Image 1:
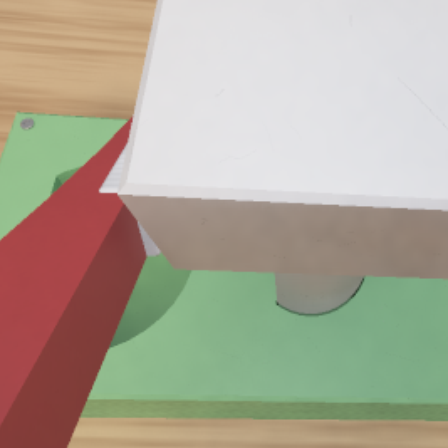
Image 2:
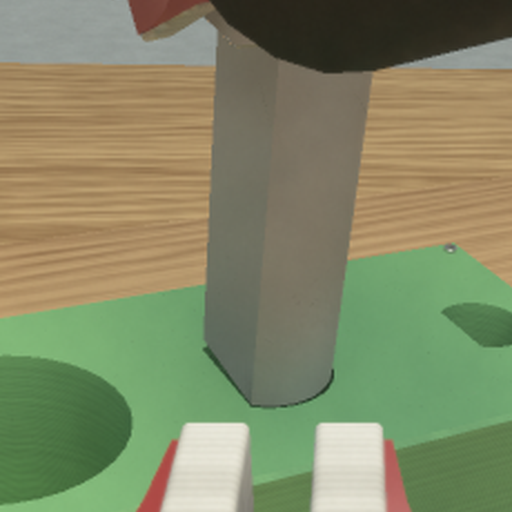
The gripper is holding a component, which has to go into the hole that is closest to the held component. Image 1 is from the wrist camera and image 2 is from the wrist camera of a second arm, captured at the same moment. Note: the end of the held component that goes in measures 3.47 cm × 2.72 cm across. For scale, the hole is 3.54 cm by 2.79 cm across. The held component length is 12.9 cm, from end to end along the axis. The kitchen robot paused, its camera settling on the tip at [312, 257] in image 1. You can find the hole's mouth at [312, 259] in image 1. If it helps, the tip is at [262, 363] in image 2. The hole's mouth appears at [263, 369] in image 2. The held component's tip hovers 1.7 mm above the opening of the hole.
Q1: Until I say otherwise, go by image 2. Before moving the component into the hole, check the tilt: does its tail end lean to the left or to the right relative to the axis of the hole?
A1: Right

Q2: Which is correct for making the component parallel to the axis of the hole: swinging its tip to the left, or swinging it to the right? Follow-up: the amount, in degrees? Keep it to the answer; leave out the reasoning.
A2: 2 degrees right

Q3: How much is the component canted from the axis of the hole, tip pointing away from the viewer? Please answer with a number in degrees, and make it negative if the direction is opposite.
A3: +5
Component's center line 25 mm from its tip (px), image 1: [315, 236]
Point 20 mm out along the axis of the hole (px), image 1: [315, 237]
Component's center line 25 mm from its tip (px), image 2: [270, 276]
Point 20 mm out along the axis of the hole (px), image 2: [266, 297]
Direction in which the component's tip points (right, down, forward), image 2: [-0.13, 0.73, 0.67]
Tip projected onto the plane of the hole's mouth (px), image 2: [262, 368]
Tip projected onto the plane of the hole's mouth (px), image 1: [311, 258]

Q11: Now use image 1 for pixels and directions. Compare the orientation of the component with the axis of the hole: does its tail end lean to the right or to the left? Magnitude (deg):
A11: 0 degrees

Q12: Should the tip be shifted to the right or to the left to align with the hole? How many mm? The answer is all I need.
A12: 0.1 mm right
